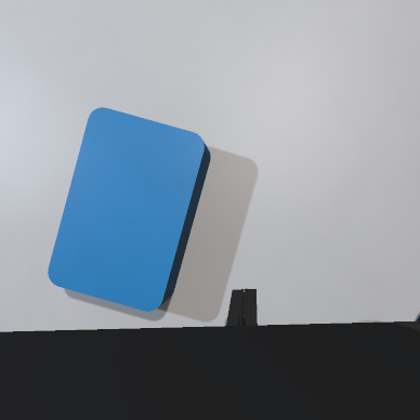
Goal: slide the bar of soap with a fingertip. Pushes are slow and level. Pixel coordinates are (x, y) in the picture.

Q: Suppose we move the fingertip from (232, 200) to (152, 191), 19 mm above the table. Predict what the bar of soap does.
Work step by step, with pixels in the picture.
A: In the picture, it goes mostly left.
The center of mass is at (134, 211). Projected to the push's height, it's at (130, 210).
The push's line passes above the center of mass.
Pushing left, above the center of mass, turns it counterclockwise.
Answer: It slides, and turns counterclockwise by about 20° (seen from above).
